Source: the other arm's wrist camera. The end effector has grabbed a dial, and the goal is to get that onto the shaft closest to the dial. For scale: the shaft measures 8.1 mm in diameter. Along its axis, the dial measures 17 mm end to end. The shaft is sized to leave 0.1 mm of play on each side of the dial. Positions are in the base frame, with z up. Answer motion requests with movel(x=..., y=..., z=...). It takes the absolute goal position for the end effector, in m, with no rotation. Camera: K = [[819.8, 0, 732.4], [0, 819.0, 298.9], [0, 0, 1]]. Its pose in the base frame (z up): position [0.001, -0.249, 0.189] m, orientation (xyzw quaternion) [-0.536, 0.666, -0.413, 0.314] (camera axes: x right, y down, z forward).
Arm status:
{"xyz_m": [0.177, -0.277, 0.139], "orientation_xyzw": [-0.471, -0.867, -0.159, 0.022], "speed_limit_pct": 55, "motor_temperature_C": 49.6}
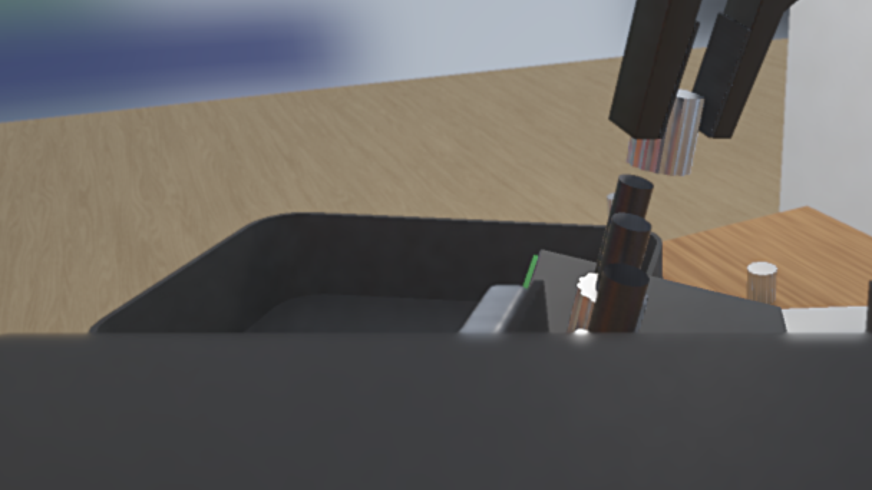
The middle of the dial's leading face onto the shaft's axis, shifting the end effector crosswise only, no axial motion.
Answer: movel(x=0.174, y=-0.273, z=0.140)
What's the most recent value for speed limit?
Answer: 55%
